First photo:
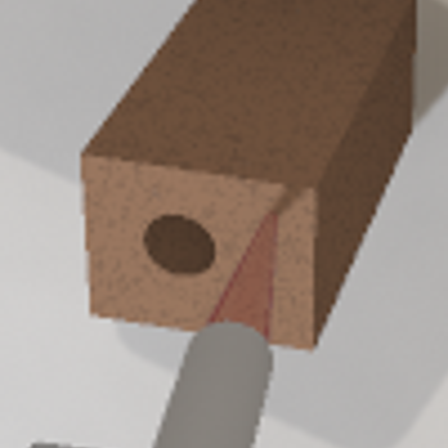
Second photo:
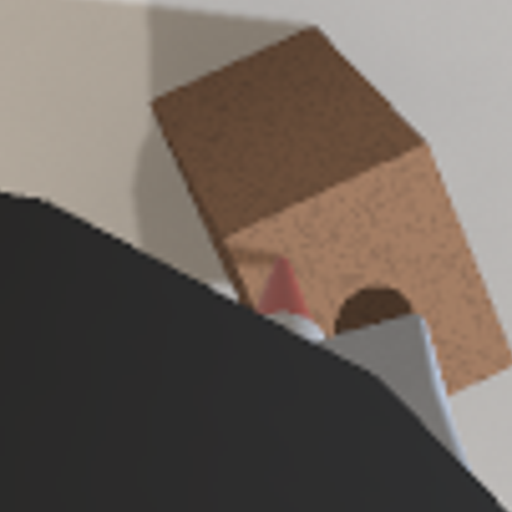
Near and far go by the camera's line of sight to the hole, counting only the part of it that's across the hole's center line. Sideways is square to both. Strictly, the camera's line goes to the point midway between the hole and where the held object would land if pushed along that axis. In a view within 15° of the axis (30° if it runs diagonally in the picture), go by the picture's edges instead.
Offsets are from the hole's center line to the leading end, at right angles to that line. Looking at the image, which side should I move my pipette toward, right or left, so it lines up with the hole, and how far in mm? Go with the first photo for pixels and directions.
Left, 7.1 mm
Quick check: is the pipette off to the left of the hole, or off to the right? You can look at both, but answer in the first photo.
It's off to the right.
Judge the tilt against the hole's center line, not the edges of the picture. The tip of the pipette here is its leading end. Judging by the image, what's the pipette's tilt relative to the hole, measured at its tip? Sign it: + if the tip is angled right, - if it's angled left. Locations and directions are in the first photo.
-5.0°
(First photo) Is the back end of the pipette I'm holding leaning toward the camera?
Yes.
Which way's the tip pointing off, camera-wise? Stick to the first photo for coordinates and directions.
Away from the camera.
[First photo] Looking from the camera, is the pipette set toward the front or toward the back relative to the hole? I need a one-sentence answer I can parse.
It is set toward the front.
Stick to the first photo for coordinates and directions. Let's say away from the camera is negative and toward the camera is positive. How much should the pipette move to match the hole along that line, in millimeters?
-9.9 mm
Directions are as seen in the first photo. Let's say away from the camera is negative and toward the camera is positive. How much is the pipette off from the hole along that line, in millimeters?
+9.9 mm
